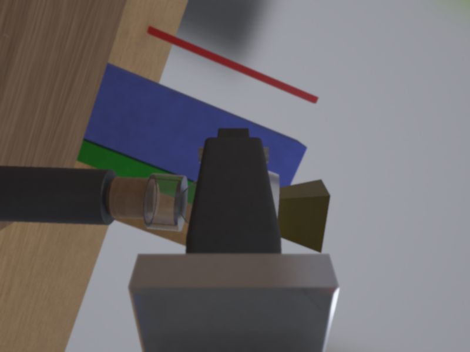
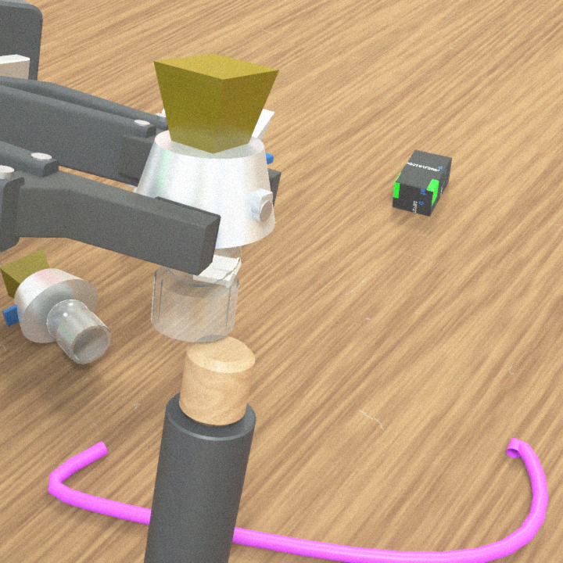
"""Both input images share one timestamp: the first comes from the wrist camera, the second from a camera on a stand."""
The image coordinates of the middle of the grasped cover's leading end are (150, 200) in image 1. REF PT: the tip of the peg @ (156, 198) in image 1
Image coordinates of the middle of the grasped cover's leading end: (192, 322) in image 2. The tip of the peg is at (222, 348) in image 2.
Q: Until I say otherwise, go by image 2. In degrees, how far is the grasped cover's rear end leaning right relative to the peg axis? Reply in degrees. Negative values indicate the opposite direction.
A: -3
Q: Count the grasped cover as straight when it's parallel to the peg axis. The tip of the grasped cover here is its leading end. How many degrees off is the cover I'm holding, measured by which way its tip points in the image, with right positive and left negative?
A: 3°
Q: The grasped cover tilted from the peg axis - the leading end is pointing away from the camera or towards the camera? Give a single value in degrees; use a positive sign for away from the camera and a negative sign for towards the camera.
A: 1
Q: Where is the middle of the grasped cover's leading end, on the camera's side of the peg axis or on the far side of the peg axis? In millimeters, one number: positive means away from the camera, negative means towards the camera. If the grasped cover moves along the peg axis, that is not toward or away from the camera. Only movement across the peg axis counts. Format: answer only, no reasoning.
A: 10.5
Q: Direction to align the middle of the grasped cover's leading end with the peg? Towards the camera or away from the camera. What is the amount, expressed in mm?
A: towards, 10.5 mm
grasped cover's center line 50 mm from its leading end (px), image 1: (273, 210)
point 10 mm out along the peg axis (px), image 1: (178, 199)
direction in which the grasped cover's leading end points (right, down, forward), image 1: [-1.00, -0.08, 0.03]
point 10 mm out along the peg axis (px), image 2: (228, 314)
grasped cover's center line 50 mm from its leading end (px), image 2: (210, 144)
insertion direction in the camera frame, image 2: [-0.18, 0.90, 0.40]
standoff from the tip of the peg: 0.7 mm
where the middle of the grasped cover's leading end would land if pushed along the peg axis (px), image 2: (192, 324)
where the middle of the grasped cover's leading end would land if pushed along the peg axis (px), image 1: (148, 200)
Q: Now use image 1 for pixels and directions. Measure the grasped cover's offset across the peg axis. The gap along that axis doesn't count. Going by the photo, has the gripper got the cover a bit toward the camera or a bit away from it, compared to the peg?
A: A bit toward the camera, 13.8 mm.
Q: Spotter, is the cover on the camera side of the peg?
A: Yes
